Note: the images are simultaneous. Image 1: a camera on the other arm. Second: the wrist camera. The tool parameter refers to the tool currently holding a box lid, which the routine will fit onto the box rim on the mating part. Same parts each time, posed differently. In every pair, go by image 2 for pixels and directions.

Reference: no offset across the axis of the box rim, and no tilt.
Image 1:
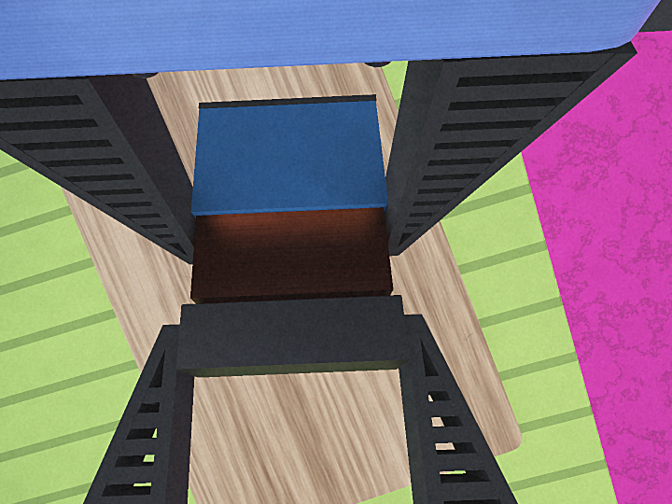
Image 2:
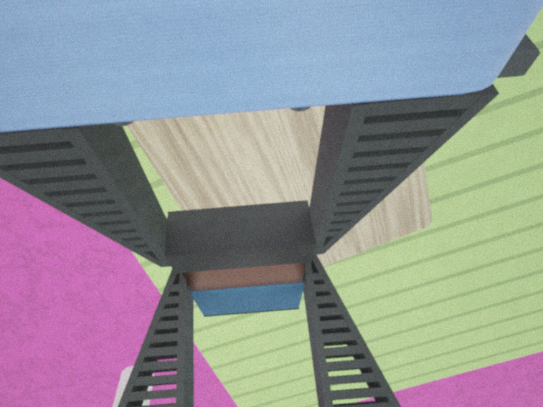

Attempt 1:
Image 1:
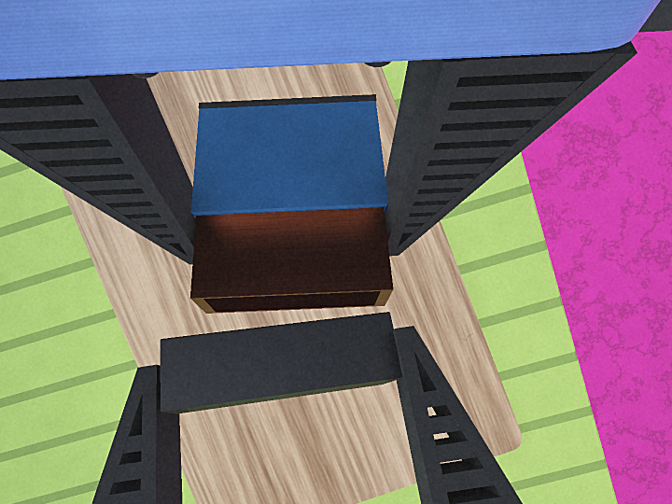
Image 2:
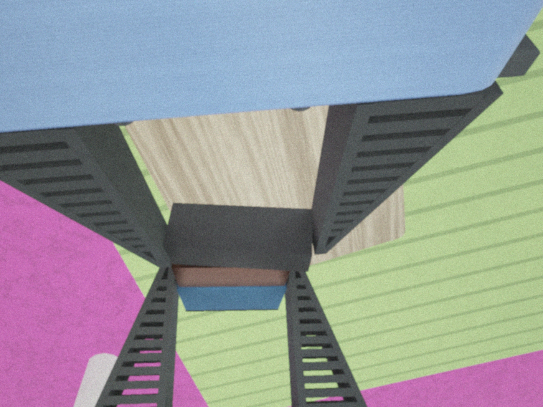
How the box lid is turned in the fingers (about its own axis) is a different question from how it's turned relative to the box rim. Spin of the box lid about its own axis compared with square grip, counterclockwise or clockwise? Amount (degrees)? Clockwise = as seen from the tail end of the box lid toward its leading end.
clockwise, 8.8°

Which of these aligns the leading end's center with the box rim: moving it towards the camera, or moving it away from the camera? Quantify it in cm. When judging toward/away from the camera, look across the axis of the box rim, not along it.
away, 0.24 cm

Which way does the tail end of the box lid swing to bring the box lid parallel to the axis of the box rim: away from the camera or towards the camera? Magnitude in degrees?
towards, 0.9°
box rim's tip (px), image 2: (232, 250)
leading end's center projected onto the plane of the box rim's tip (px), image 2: (241, 255)
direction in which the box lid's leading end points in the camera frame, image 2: [0.04, 0.49, 0.87]
